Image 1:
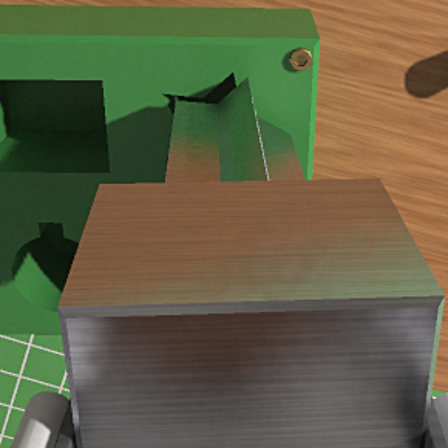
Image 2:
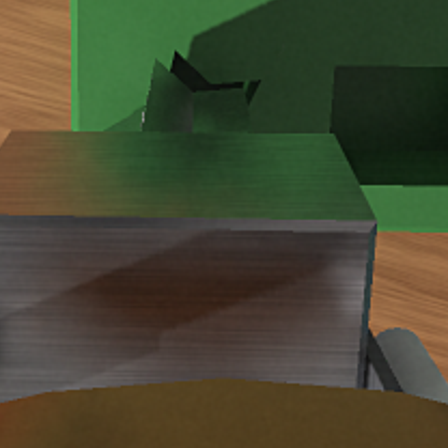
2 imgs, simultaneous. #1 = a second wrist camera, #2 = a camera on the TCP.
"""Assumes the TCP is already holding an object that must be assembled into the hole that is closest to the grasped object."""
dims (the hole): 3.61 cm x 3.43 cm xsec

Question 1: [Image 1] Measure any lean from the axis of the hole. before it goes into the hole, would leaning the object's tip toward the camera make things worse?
no

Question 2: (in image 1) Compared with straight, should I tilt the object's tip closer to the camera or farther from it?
Closer to the camera.

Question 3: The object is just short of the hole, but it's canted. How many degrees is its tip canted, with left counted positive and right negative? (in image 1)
+3°

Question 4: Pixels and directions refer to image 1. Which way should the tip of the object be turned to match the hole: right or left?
Right

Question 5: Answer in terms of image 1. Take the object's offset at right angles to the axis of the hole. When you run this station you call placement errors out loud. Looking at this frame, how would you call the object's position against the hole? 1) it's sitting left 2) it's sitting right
2

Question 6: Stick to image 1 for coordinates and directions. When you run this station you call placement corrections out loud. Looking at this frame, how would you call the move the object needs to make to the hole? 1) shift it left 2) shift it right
1

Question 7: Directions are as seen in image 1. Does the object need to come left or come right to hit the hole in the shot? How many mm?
Left, 5 mm

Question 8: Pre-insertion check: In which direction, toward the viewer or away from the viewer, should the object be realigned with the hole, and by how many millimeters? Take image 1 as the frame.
Away from the viewer, 1 mm
